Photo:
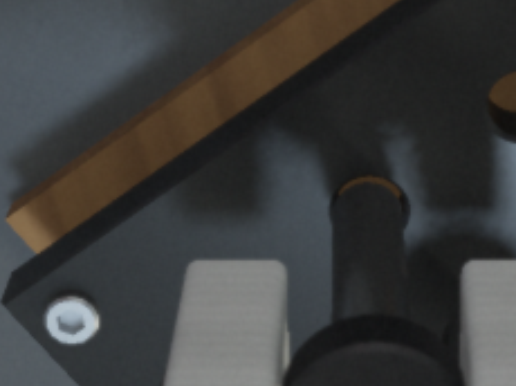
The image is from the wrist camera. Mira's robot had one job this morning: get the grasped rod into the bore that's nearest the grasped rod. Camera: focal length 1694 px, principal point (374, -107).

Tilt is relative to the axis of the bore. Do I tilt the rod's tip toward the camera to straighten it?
Yes.
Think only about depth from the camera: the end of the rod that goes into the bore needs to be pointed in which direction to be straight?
Toward the camera
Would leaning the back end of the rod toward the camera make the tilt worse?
Yes
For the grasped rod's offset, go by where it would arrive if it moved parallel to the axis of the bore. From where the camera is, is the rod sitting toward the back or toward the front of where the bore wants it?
front
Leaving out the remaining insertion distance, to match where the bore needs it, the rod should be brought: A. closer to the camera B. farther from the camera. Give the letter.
B
